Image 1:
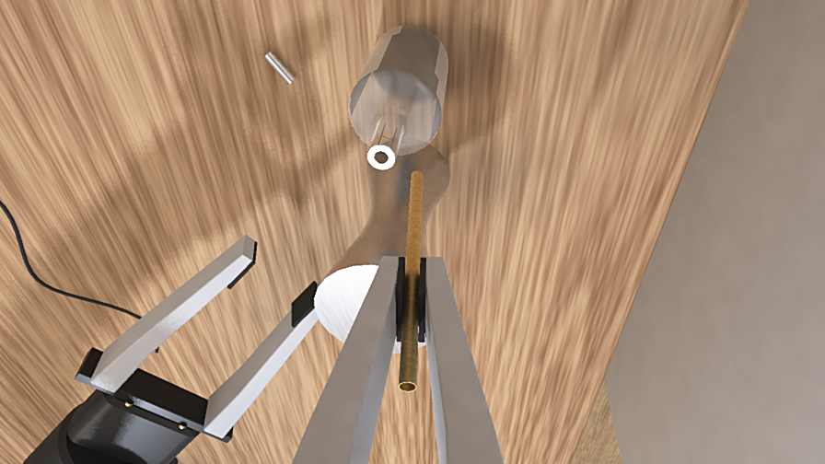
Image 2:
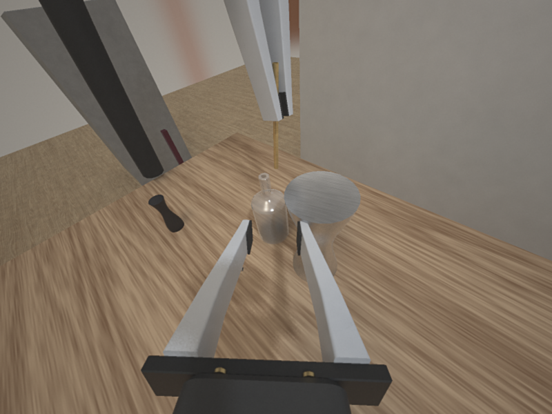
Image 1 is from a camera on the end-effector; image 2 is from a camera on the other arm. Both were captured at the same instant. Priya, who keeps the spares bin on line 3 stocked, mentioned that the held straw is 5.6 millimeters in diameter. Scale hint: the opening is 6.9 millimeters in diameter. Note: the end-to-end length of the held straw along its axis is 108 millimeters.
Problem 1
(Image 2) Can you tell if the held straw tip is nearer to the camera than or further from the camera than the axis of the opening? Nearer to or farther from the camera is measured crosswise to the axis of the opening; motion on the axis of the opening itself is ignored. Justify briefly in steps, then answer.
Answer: Image 2: tip at (276, 167), opening at (263, 176)
Image 1: tip at (417, 175), opening at (381, 157)
Let g be the gap along the axis, d the offset away from image 2's camera, and s the offset to the right in image 2
s ≈ 17.1 mm
In image 2 it looks 7.5 mm out along the axis: 0.79 g + 0.62 d - 0.03 s = 7.5
In image 1 it looks 2.8 mm out along the axis: 0.53 g - 0.78 d + 0.33 s = 2.8
Solving: g = 4.7 mm, d = 6.9 mm
Answer: Further
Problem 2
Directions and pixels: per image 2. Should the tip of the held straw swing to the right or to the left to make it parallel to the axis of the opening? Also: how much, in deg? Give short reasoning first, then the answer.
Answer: Tip at (276, 167)
50 mm back along its center line: (275, 129)
If it were straight, that would be at (271, 129)
The difference has a component of 4.5 px to the right
At about 0.93 px/mm, that's 4.5 / 0.93 = 4.8 mm
Its back end leans asin(4.8 / 50) = 6° that way, so its tip points to the left
Answer: Right, 6°
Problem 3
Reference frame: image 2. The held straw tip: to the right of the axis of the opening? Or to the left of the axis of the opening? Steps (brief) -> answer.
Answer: Tip at (276, 167), opening at (263, 176)
Gap along the axis ≈ 4.8 mm
Pushed straight in, it lands at (276, 170)
Its miss has a component of 13.5 px to the right
Scale that way ≈ 0.79 px/mm
Offset = 13.5 / 0.79 = 17.1 mm
Answer: Right
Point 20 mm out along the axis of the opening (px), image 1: (374, 180)
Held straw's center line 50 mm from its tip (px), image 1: (413, 251)
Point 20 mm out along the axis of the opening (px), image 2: (261, 162)
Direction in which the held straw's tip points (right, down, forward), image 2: [0.01, 0.67, 0.74]
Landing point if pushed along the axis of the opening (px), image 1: (418, 170)
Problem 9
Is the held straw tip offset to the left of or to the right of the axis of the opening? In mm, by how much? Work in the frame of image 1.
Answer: Right, 18.3 mm
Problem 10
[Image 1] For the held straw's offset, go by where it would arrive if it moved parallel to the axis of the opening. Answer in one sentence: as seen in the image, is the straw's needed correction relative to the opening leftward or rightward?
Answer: Its needed correction is leftward.
